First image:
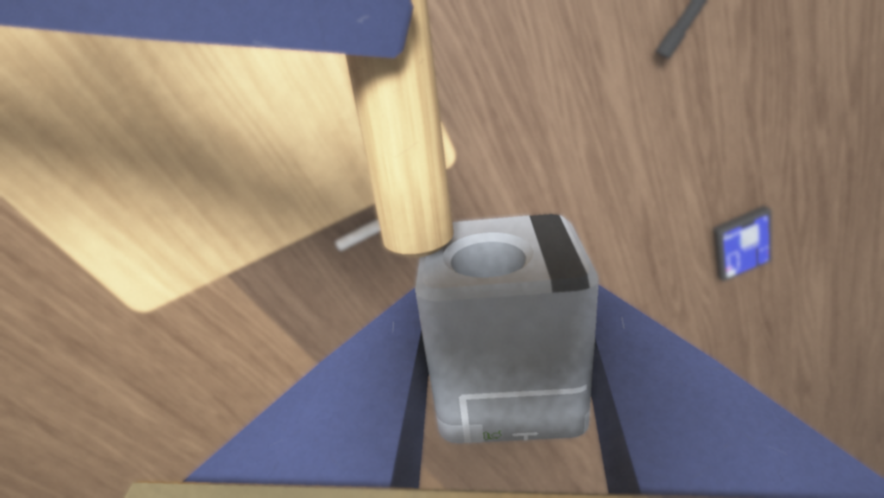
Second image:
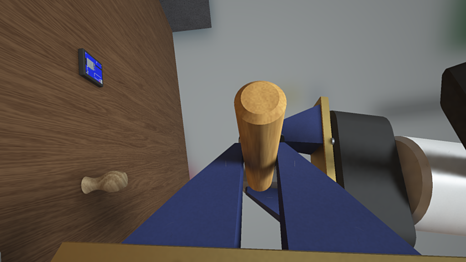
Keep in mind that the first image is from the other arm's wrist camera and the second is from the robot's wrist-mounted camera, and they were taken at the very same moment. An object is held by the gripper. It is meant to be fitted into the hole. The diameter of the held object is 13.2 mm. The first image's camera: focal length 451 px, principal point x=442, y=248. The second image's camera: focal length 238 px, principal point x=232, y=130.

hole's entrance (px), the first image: x=487, y=253
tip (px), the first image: x=419, y=244
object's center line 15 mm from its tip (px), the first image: x=407, y=167
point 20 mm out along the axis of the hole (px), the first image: x=479, y=142
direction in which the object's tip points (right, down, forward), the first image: [0.11, 0.87, 0.48]
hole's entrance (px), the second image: x=265, y=158
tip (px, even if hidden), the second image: x=259, y=179
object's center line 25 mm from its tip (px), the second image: x=259, y=165
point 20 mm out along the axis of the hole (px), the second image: x=266, y=145
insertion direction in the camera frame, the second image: [0.11, 0.44, 0.89]
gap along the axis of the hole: 1.0 mm
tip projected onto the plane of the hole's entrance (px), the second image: x=259, y=180
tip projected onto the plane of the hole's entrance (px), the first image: x=420, y=249
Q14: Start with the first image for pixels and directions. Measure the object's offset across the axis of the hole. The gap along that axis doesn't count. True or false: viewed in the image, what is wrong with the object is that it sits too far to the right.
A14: False
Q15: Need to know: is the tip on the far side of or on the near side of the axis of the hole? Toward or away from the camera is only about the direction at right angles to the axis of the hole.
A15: far side
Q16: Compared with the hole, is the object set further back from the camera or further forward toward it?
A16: Further back
